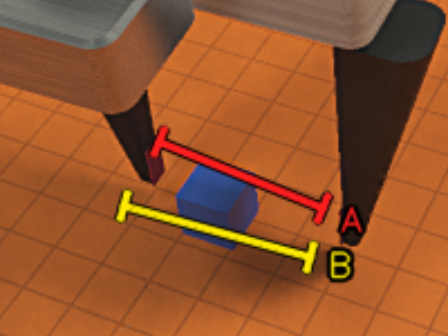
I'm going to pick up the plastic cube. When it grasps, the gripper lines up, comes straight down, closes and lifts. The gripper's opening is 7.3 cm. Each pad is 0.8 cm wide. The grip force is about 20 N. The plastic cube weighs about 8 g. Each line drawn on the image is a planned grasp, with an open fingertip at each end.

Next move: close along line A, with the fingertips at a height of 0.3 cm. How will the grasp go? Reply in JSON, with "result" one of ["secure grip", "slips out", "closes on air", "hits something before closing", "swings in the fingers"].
{"result": "closes on air"}
